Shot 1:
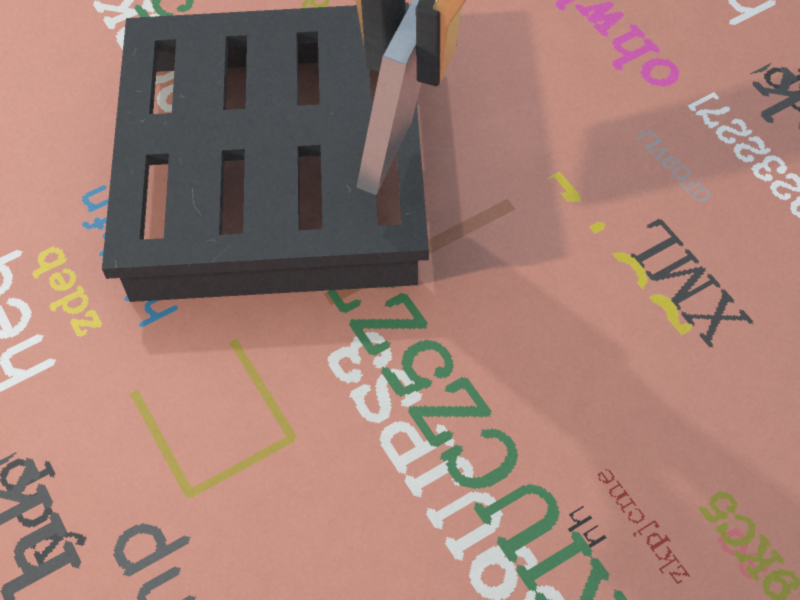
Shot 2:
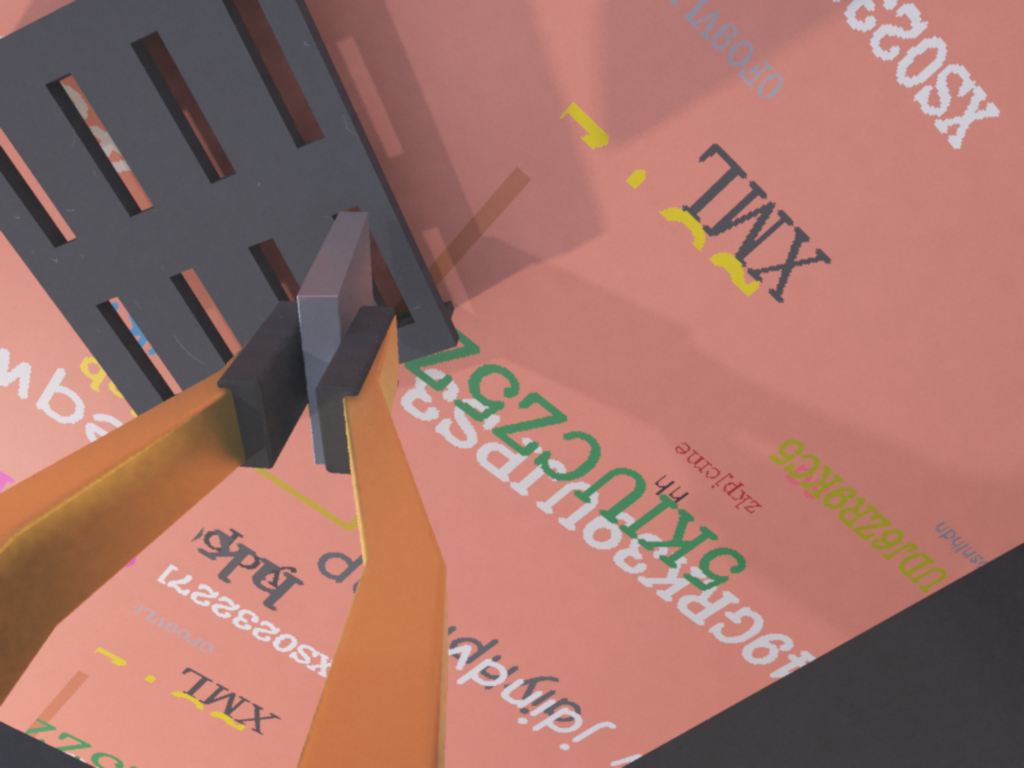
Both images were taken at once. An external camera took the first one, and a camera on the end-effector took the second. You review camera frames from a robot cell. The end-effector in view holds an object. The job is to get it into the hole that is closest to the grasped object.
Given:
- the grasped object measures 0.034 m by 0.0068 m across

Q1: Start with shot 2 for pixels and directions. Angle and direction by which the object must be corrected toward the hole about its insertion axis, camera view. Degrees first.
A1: 23° counterclockwise
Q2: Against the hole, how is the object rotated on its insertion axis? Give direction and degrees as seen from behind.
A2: Clockwise 23°
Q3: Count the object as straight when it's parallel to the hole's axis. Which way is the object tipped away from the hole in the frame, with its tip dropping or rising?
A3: dropping
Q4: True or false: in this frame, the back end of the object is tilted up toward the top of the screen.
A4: True
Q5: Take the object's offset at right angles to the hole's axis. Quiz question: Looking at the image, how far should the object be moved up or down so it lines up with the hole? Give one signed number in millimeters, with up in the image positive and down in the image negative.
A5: -2.4 mm
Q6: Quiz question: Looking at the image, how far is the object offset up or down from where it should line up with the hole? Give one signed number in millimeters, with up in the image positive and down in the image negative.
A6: +2.4 mm
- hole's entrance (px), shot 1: (387, 182)
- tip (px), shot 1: (384, 154)
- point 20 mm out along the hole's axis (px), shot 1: (385, 143)
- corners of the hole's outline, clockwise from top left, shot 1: (373, 141), (396, 140), (401, 224), (377, 225)
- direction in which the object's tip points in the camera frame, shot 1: [-0.15, 0.52, 0.84]
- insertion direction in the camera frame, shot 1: [0.02, 0.52, 0.85]
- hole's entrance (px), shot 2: (374, 271)
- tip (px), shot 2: (358, 278)
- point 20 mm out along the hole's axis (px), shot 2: (355, 301)
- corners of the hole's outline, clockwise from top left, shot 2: (331, 215), (358, 205), (415, 322), (390, 330)
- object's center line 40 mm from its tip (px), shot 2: (338, 342)
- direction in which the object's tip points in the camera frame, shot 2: [-0.09, -0.45, 0.89]
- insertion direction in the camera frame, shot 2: [0.08, -0.51, 0.86]
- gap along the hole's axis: 11.4 mm
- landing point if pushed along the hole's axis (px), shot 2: (369, 262)
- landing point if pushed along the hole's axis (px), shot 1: (385, 175)
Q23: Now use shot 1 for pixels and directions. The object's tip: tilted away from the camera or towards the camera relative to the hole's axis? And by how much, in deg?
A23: 0 degrees
